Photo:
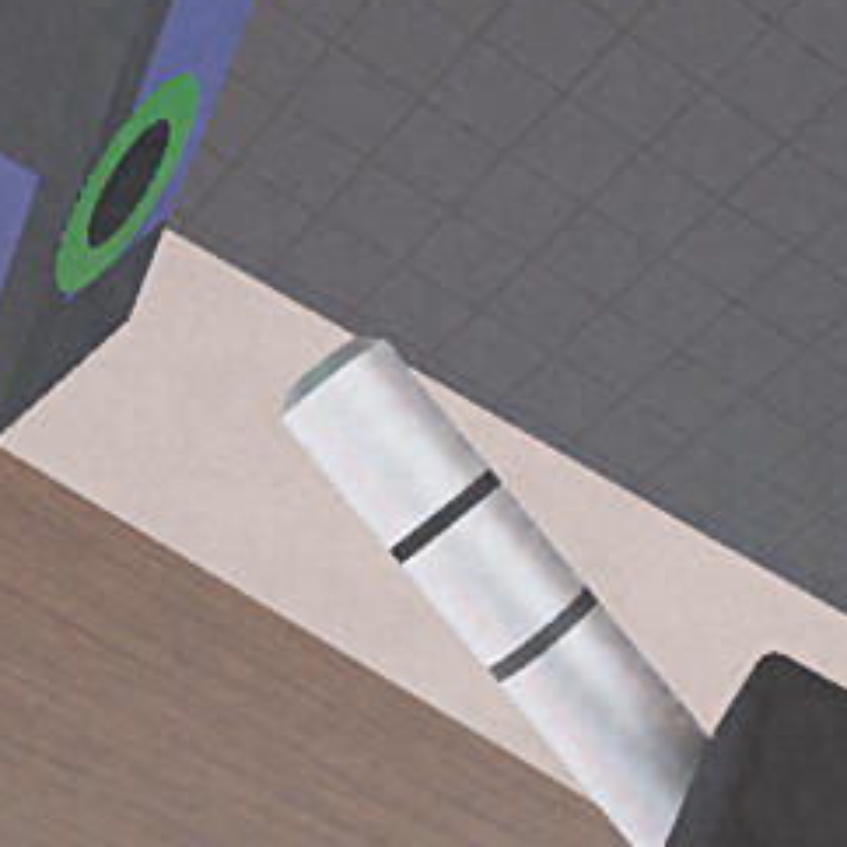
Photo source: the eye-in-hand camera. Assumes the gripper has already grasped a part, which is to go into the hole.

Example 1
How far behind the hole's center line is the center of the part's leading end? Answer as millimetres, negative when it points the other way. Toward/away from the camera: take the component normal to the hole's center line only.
3.2
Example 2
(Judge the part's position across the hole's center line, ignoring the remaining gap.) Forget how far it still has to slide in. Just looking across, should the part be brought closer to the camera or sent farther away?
closer
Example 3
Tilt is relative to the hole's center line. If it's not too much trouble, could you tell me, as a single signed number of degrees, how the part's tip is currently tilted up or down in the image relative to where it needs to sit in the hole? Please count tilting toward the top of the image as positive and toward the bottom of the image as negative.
+21°
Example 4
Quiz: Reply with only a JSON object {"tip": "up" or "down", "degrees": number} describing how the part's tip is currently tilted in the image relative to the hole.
{"tip": "up", "degrees": 21}
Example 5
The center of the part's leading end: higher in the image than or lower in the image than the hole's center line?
Lower
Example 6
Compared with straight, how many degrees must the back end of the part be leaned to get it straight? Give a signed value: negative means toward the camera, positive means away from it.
-2°
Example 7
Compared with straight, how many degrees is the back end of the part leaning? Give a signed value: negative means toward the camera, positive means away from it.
+2°
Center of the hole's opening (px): (128, 182)
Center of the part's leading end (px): (321, 365)
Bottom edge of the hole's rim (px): (90, 246)
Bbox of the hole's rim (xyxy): [86, 117, 169, 247]
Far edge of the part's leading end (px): (326, 366)
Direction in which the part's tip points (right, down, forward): [-0.62, -0.78, -0.07]
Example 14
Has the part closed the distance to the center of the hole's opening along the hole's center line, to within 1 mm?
No
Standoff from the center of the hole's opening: 11.5 mm
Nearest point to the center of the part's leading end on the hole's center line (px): (346, 305)
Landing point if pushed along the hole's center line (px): (111, 247)
